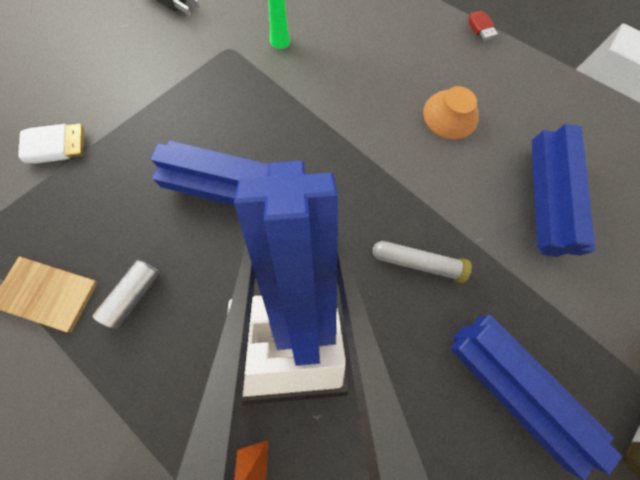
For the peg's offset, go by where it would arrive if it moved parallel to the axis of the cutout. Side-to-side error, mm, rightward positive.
14.4 mm

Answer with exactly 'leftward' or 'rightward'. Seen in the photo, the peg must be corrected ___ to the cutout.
leftward

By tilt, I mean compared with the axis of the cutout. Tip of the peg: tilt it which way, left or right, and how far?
2° to the left

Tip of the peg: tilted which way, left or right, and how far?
2° to the right

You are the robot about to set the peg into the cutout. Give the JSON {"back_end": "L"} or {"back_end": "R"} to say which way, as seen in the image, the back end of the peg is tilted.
{"back_end": "L"}

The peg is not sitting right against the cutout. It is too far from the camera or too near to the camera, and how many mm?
Too near to the camera, by 8.8 mm.

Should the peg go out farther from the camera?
Yes

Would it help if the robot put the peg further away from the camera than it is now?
Yes
